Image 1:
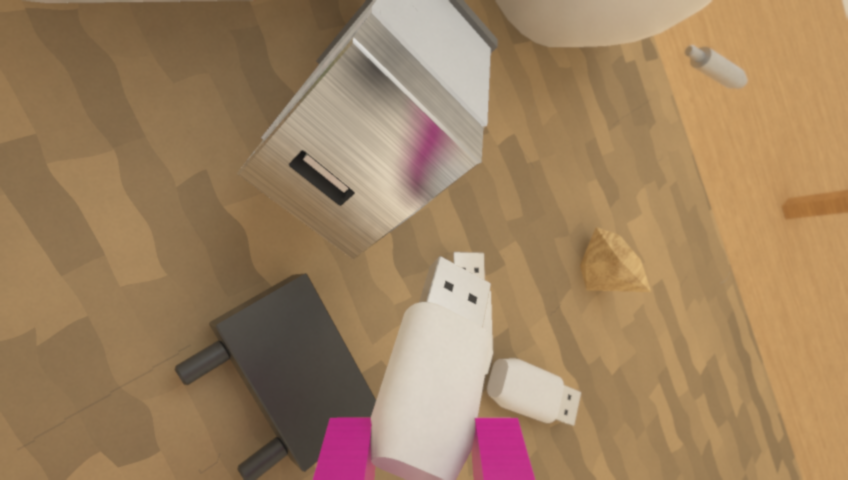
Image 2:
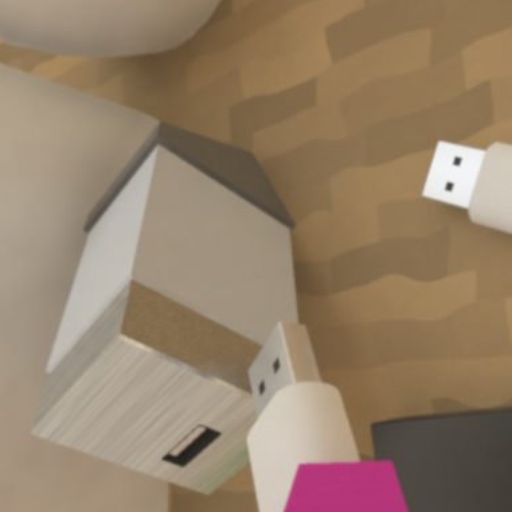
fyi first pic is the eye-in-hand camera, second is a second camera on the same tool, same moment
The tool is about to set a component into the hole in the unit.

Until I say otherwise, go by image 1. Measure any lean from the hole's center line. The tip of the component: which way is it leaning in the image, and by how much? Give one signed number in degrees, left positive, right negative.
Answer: -5°
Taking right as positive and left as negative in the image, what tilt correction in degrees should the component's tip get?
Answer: -5°
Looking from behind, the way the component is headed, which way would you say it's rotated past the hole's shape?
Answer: Counterclockwise.
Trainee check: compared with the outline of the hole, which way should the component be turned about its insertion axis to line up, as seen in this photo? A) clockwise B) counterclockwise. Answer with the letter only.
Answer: A
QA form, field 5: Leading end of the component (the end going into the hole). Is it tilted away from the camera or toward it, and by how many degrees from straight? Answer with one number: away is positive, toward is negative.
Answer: -9°
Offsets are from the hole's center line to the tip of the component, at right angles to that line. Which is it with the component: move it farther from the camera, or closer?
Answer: Move it closer to the camera, 10.8 mm.
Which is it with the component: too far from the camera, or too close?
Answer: Too far from the camera, 10.8 mm.
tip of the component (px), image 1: [460, 274]
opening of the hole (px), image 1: [322, 179]
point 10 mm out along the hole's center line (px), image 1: [305, 211]
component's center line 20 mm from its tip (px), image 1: [438, 364]
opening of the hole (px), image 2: [191, 446]
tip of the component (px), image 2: [275, 347]
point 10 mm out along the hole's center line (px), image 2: [187, 496]
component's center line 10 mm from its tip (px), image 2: [289, 402]
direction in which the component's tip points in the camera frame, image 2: [-0.26, -0.71, 0.66]
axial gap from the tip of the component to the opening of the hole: 0.38 cm
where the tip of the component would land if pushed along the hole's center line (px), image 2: [275, 330]
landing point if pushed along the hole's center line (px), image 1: [461, 261]
